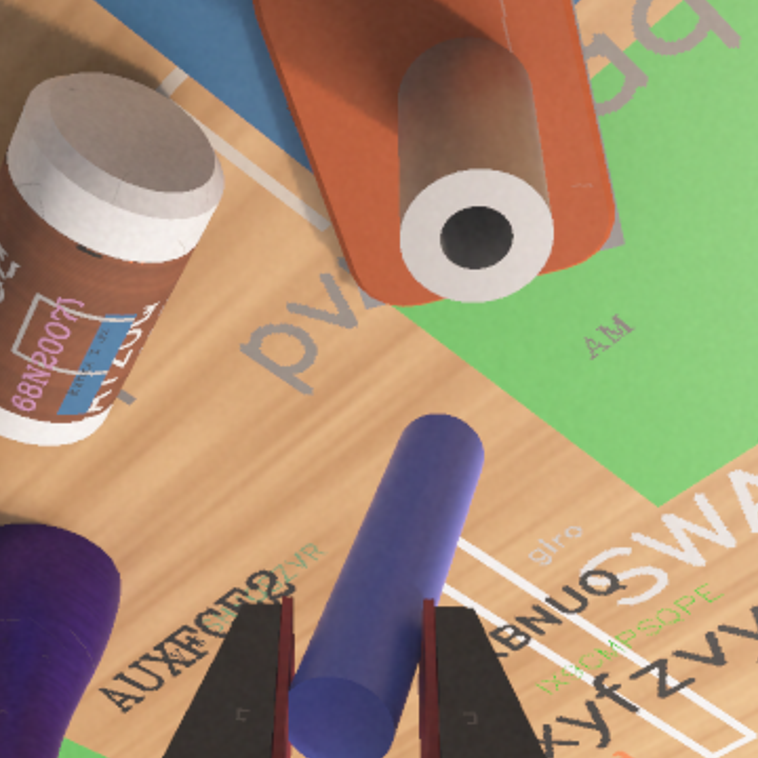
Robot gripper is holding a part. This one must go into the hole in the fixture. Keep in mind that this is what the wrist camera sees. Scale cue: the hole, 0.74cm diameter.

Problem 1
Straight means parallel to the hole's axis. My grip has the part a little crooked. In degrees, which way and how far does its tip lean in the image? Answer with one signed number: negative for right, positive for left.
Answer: -11°
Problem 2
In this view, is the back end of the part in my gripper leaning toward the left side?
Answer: Yes
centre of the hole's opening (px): (476, 238)
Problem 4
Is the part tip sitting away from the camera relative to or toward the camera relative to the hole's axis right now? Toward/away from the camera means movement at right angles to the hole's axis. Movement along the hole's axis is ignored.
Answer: toward
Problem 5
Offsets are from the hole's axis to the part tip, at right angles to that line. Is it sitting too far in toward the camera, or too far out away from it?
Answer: Too far in toward the camera
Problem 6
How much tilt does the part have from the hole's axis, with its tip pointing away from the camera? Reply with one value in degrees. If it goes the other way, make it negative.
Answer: 14
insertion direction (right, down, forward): [0.01, -0.71, 0.71]
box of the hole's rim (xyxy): [440, 206, 513, 269]
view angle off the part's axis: 29°
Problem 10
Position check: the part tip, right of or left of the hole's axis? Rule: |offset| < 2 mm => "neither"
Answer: left
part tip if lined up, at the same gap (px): (501, 537)
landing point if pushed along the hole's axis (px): (427, 159)
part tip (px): (440, 453)
